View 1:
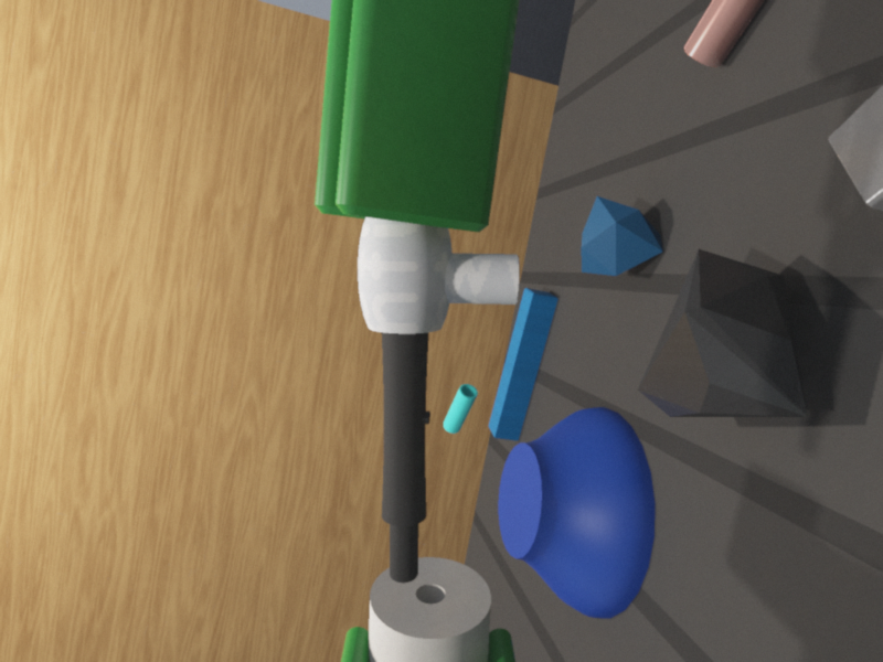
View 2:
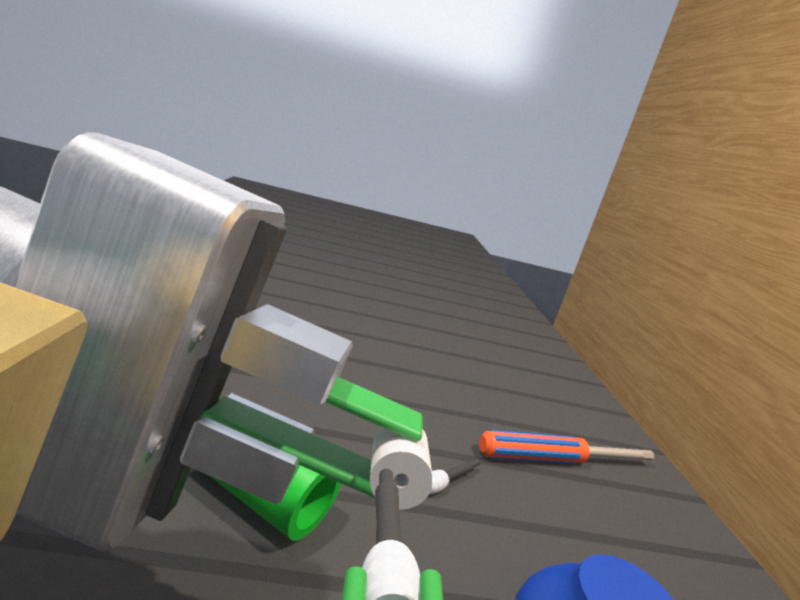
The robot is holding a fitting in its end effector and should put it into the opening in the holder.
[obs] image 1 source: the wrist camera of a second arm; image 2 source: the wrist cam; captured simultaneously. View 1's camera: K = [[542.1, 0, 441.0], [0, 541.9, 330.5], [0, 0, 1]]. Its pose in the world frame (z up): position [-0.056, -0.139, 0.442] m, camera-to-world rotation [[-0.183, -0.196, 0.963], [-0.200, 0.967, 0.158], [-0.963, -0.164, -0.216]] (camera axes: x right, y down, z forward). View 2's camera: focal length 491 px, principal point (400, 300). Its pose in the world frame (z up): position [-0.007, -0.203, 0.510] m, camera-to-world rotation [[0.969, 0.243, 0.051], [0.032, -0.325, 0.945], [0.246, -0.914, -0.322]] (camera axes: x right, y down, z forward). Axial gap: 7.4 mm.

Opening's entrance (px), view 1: (430, 593)
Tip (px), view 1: (403, 574)
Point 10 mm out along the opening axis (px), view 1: (432, 531)
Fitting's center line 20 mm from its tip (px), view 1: (404, 429)
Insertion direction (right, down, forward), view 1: [-0.03, 0.98, 0.19]
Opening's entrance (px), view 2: (401, 480)
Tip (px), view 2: (386, 474)
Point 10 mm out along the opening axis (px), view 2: (401, 500)
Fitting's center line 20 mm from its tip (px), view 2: (388, 520)
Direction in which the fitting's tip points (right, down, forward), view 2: [-0.05, -0.16, 0.99]
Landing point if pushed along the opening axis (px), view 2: (386, 461)
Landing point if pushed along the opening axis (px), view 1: (402, 623)
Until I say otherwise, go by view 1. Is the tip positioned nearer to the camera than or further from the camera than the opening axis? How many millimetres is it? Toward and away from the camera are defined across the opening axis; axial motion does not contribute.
6 mm nearer
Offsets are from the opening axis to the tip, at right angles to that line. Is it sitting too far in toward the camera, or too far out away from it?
Too far in toward the camera
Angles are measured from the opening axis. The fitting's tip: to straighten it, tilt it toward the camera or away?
Away, by 2°.
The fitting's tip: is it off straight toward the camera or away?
Toward, by 2°.
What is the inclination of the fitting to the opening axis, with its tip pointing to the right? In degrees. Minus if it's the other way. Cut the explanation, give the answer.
1
